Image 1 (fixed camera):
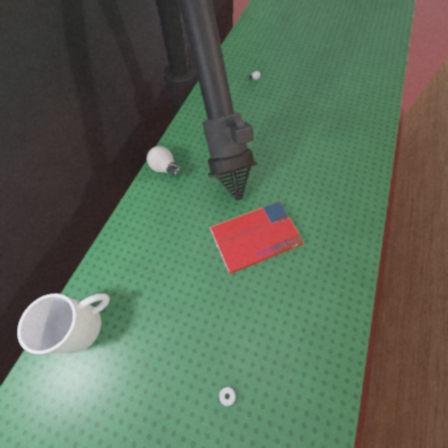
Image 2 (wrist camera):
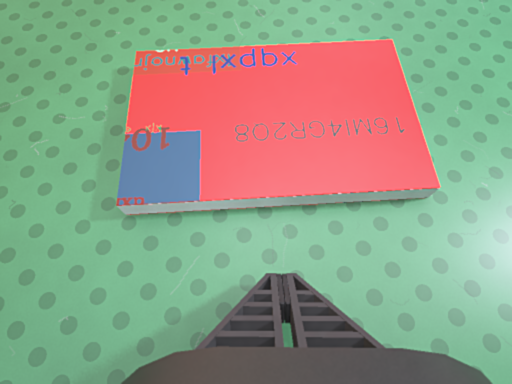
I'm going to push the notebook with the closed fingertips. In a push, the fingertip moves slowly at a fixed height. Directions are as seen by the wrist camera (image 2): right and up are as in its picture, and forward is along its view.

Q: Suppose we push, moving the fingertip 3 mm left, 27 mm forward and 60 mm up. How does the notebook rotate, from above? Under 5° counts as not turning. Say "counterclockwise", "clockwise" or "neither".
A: neither

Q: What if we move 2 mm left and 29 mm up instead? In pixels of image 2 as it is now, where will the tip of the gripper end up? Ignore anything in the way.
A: (276, 215)
